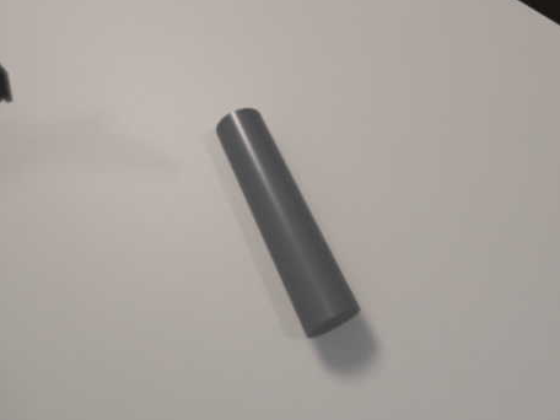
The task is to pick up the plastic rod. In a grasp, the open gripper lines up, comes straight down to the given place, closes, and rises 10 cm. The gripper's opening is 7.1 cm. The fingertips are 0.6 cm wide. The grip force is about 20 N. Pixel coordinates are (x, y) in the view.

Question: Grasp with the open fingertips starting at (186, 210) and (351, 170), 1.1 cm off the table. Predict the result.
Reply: It's held firmly, and lifts cleanly.
